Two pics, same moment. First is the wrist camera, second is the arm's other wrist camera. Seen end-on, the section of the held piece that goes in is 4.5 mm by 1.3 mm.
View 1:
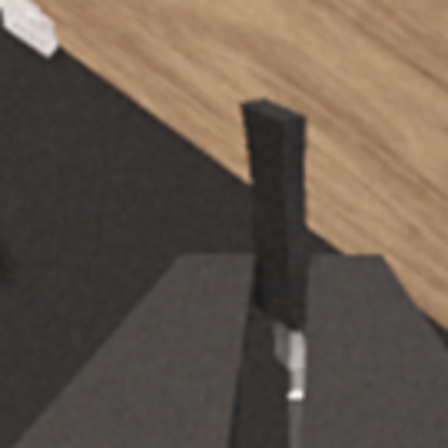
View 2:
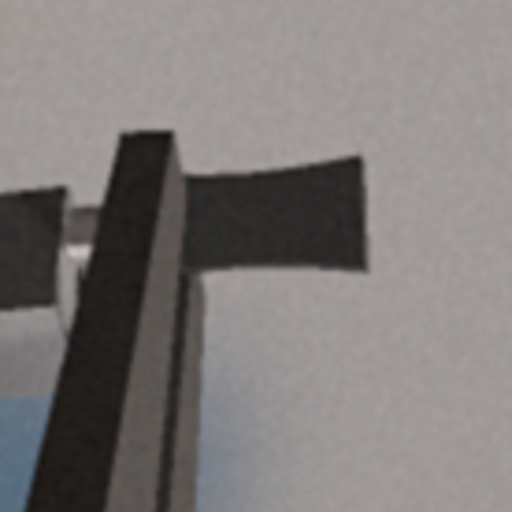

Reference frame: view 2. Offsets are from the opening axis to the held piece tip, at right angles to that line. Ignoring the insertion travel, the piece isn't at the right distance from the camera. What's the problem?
It's too close to the camera.
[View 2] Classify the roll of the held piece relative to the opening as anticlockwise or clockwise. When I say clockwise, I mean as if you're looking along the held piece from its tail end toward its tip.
Anticlockwise
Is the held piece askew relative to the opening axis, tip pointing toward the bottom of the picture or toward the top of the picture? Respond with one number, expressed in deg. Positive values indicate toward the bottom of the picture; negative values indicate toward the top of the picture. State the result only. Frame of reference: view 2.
-2.7
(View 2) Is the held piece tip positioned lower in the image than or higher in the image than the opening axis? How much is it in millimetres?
4.7 mm higher
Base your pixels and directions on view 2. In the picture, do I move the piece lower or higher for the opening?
Move it lower in the picture.
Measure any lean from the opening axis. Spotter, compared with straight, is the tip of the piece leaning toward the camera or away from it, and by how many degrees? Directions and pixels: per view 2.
Away from the camera, 4.0°
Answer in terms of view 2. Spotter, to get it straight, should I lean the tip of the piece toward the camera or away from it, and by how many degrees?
Toward the camera, 4.0°
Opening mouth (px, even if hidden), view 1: (344, 366)
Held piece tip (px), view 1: (289, 363)
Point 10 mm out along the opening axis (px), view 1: (339, 262)
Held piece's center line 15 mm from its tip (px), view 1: (279, 211)
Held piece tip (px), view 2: (68, 230)
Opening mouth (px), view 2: (78, 285)
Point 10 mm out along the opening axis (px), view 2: (194, 274)
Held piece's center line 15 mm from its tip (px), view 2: (244, 220)
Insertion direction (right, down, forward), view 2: [-0.98, 0.13, 0.14]
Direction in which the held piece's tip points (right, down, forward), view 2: [-0.97, 0.09, 0.21]
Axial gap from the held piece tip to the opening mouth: 0.2 mm
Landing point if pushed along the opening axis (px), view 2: (66, 230)
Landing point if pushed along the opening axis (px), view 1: (289, 365)
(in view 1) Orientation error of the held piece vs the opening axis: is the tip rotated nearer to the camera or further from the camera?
Further
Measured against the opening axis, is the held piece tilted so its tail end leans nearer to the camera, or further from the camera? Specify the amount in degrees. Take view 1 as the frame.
4.7° nearer
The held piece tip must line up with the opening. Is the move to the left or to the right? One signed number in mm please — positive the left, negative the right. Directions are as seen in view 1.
-5.4
